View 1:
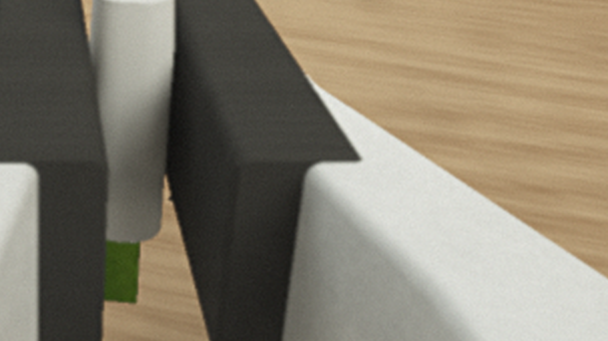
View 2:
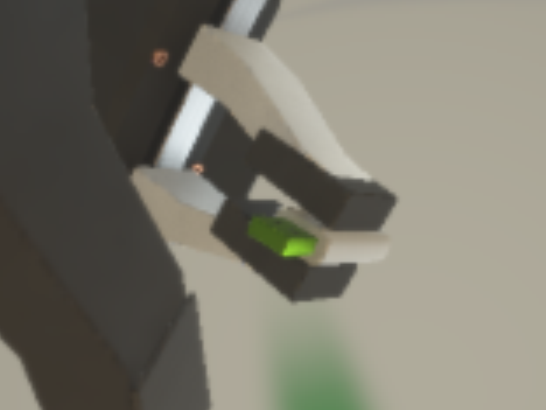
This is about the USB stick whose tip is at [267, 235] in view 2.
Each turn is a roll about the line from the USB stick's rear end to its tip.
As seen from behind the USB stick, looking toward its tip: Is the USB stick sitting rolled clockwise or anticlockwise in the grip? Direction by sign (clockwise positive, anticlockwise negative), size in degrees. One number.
6
